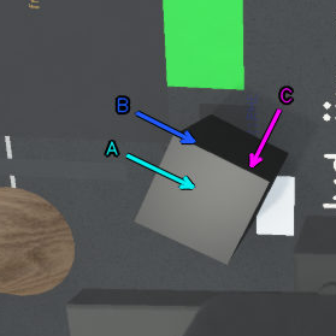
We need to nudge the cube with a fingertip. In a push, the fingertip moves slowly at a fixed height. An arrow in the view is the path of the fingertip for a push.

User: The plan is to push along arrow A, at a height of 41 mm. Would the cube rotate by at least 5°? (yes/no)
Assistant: no
